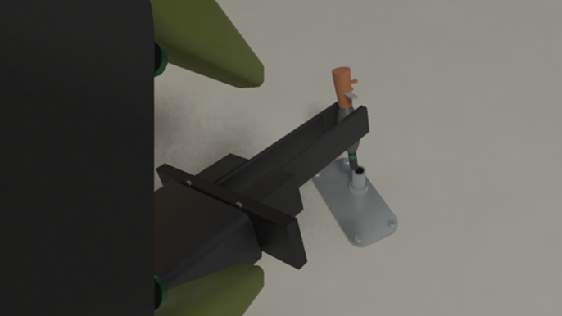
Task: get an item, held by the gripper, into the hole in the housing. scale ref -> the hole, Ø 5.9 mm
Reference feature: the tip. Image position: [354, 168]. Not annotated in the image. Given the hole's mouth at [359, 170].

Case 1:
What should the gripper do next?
Swing the item's top 7° right and 17° to the near side, pivoting on its tip. Shift the item 3.2 mm right and 8.3 mm to the far side. Then push it straight in.
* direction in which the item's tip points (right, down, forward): [0.15, 0.83, 0.54]
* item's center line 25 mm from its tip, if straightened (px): [354, 139]
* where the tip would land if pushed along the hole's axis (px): [353, 180]
